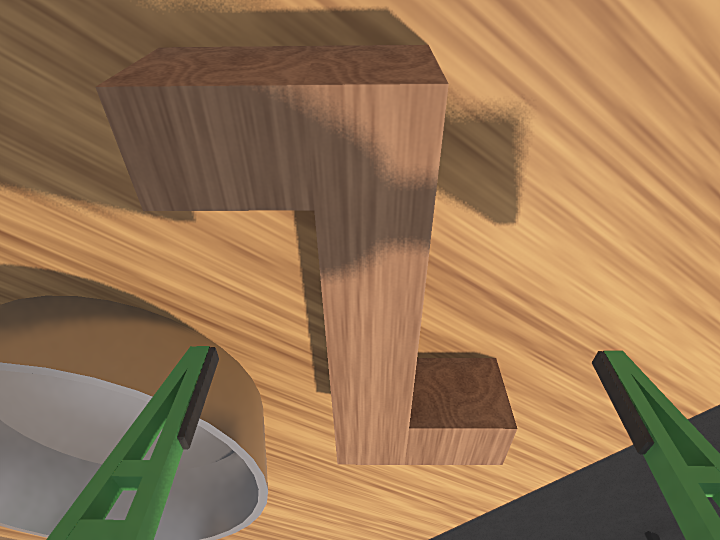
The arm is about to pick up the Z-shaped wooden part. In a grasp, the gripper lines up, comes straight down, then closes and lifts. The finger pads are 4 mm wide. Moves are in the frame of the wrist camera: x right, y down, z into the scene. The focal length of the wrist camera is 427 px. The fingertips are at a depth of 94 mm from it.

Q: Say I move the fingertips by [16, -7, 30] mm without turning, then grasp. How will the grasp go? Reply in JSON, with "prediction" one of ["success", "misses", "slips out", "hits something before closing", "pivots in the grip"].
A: {"prediction": "success"}
